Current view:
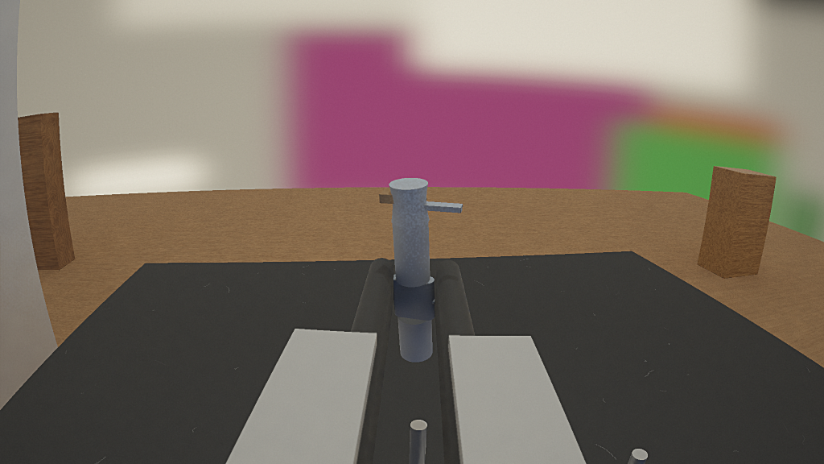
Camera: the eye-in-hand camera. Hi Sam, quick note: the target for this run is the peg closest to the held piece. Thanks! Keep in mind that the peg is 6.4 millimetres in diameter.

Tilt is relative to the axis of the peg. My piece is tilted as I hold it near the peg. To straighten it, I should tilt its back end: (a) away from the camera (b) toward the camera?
a

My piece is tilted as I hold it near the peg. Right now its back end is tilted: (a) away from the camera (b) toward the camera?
b

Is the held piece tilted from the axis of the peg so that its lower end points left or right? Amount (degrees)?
right, 4 degrees

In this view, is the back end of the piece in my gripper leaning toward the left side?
Yes

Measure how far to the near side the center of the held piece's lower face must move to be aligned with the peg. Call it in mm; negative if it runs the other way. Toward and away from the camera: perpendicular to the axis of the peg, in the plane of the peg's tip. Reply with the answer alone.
4
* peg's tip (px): [418, 424]
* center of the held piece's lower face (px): [416, 352]
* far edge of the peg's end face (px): [418, 419]
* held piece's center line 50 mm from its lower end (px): [410, 221]
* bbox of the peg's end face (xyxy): [410, 419, 427, 430]
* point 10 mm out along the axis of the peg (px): [419, 404]
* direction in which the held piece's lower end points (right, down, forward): [0.04, 0.92, 0.40]
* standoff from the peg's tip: 31 mm
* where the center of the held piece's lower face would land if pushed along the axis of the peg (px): [413, 418]
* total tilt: 9 degrees
